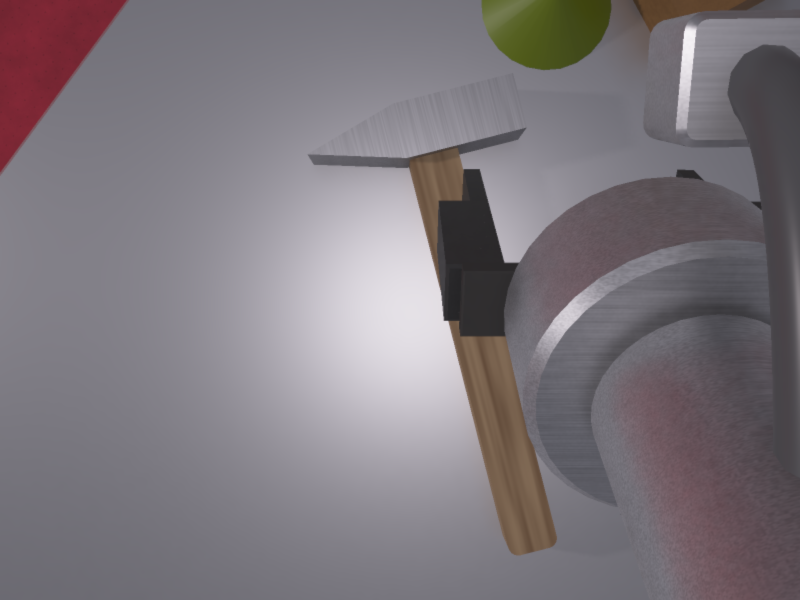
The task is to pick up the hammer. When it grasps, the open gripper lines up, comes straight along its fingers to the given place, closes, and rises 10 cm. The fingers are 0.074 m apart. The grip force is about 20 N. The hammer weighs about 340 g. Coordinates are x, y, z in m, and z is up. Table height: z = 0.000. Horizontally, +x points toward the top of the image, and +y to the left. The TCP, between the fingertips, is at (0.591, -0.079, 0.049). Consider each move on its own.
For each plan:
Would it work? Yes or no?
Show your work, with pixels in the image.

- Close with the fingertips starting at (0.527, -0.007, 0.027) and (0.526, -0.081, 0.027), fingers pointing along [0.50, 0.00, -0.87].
Open fingertips: (388, 352) and (569, 353)
Their height above the table: 0.027 m
Way in: clear.
Between the pads: nothing. They close 0.007 m short of it.
Answer: No

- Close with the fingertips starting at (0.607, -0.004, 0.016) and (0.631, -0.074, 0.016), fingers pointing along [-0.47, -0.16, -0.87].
Open fingertips: (381, 161) and (546, 104)
Their height above the table: 0.016 m
Way in: a finger hits the hammer at (370, 135).
Answer: No

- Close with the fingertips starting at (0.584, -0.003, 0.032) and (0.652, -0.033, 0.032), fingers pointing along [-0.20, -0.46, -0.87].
Open fingertips: (377, 210) and (452, 42)
Their height above the table: 0.032 m
Way in: clear.
Between the pads: nothing. They close 0.006 m short of it.
Answer: No
